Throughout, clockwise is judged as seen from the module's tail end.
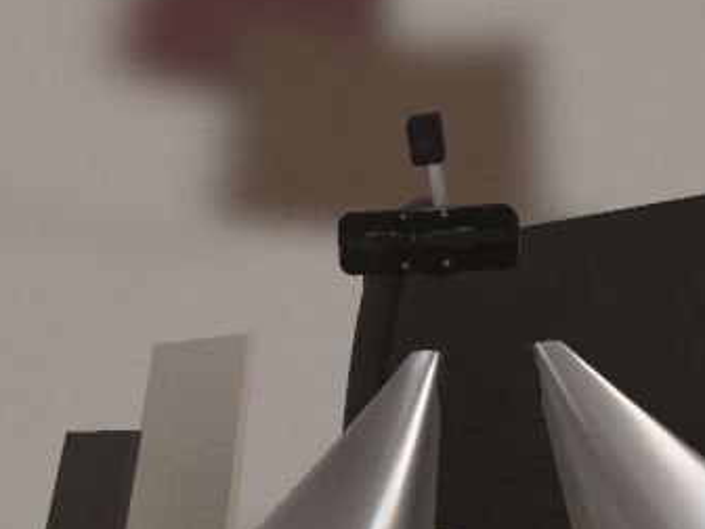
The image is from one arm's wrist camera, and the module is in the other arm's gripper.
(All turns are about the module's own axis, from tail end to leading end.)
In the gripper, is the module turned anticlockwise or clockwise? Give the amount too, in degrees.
10 degrees anticlockwise
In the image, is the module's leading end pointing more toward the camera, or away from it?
toward
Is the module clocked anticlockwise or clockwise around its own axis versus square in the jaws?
anticlockwise
